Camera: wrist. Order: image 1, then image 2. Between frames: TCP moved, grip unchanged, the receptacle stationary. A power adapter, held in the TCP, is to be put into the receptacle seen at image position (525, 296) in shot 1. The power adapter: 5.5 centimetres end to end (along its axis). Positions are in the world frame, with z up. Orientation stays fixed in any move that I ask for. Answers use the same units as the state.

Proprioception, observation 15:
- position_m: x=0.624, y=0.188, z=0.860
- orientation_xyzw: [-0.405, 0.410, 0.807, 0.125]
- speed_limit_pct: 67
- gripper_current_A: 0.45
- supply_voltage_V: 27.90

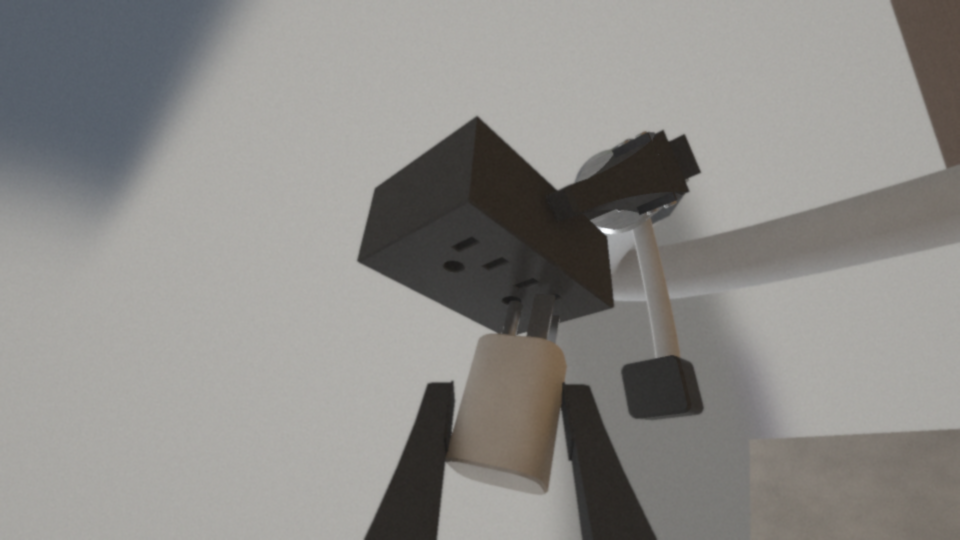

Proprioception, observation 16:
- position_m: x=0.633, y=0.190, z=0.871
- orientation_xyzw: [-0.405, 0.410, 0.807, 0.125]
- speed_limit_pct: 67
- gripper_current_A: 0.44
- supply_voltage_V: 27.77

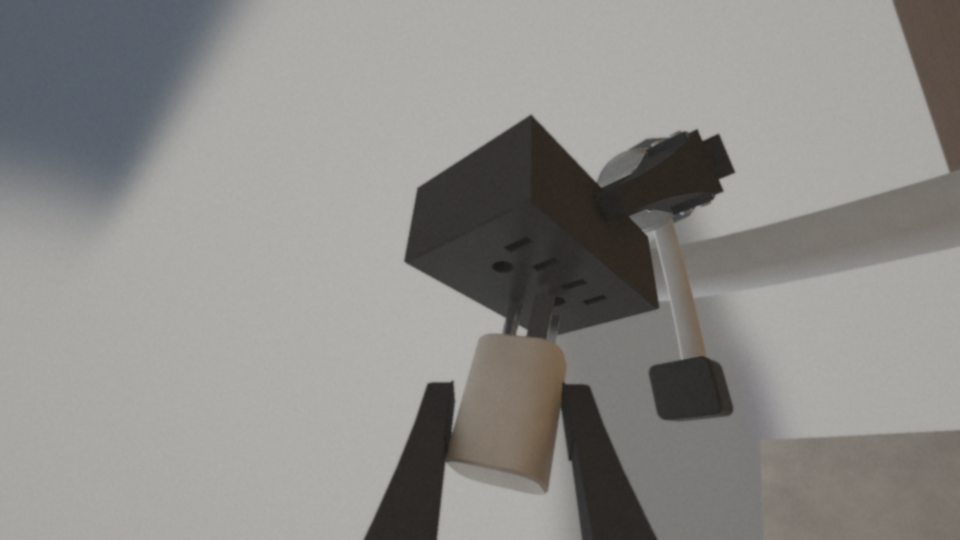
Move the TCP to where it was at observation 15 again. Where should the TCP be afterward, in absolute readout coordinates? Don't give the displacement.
x=0.624, y=0.188, z=0.860
